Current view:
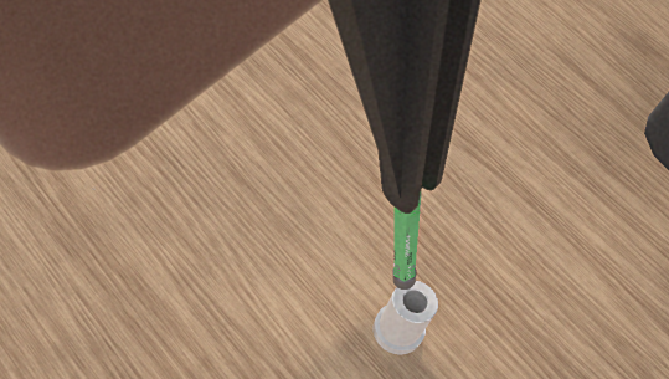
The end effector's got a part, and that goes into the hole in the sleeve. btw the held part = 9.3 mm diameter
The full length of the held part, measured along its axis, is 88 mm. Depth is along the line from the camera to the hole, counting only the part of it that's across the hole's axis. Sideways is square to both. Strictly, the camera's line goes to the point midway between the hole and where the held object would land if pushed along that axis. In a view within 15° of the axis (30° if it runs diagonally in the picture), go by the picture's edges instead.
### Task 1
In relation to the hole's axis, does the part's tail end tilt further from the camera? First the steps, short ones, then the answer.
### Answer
Leading end at (404, 280)
50 mm back along its center line: (406, 216)
If it were straight, that would be at (440, 209)
The difference has a component of 19.9 px nearer to the camera
At about 2.41 px/mm, that's 19.9 / 2.41 = 8.3 mm
Its tail end leans asin(8.3 / 50) = 10° that way, so its leading end points further from the camera
So: No

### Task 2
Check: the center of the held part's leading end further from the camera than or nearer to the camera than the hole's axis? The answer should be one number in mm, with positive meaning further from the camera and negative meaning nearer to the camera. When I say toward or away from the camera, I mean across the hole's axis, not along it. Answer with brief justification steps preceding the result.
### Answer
Leading end at (404, 280), hole at (415, 300)
Gap along the axis ≈ 7.5 mm
Pushed straight in, it lands at (399, 288)
Its miss has a component of 3.1 px further from the camera
Scale that way ≈ 2.08 px/mm
Offset = 3.1 / 2.08 = 1.5 mm
So: 1.5

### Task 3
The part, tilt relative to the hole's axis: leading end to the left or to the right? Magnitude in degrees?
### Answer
Right, 10°

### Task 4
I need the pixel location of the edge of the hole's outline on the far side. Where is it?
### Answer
(420, 291)

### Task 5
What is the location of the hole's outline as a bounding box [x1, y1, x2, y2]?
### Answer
[403, 289, 427, 312]

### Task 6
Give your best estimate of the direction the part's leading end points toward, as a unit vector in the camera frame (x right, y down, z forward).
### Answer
[0.00, 0.42, 0.91]

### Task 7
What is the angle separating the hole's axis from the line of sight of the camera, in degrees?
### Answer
30°

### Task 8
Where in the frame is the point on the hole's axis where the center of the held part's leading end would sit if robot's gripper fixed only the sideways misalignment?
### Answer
(420, 292)
